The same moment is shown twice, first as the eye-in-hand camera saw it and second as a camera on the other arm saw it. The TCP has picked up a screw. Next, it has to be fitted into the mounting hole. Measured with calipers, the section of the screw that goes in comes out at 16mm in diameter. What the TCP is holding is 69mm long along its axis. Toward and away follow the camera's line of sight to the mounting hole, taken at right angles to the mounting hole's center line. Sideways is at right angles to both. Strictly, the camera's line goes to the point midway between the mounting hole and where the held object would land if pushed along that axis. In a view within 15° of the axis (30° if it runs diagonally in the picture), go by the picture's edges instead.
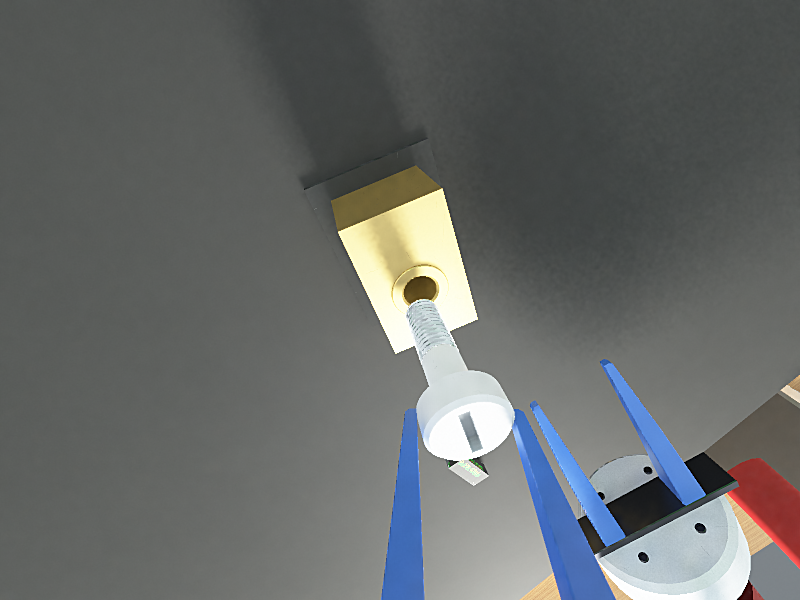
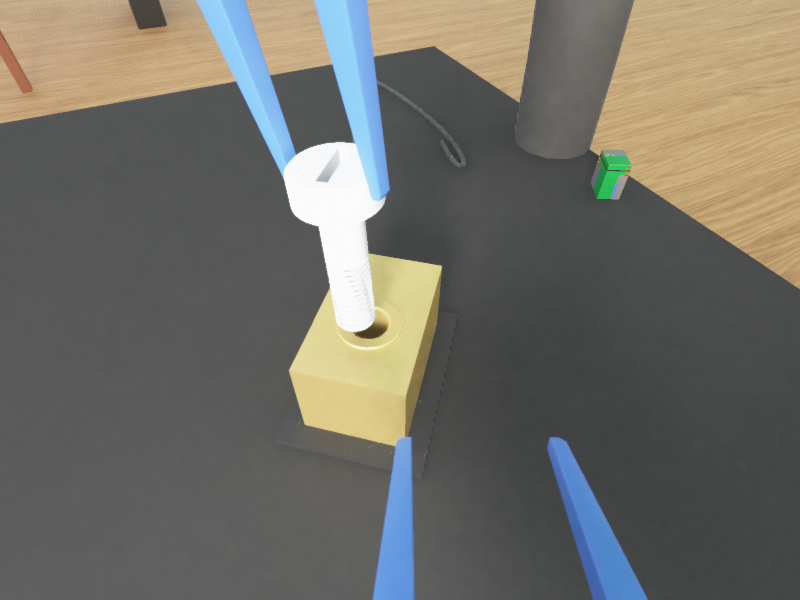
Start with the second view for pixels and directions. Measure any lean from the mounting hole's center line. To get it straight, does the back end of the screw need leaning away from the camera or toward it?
Toward the camera
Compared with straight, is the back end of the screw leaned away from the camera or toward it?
Away from the camera
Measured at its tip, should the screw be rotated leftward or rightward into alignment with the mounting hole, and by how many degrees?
Leftward, 2°
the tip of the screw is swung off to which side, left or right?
right
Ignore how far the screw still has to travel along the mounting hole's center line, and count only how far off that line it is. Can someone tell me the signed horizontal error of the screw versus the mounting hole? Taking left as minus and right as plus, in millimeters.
-5.4 mm
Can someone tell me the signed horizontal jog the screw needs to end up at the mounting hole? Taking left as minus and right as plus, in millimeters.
+5.4 mm
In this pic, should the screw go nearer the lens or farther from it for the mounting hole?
Farther
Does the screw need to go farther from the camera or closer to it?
Farther from the camera, by 3.8 mm.
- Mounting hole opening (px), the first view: (420, 292)
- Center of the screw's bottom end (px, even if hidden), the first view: (421, 312)
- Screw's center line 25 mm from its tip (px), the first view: (435, 346)
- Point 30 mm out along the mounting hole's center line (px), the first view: (440, 328)
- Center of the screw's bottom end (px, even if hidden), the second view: (355, 317)
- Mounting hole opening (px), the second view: (369, 322)
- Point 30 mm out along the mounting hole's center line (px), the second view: (365, 270)
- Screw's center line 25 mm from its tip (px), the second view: (349, 271)
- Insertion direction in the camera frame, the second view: [0.00, 0.69, 0.73]
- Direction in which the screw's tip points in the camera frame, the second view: [0.03, 0.70, 0.71]
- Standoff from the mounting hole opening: 7.8 mm
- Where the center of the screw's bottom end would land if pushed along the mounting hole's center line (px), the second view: (357, 330)
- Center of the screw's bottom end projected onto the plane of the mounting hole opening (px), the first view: (417, 303)
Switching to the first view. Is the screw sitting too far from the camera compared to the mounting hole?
Yes
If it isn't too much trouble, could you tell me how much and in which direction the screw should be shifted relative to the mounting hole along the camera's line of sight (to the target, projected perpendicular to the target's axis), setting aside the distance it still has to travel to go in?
5.1 mm toward the camera
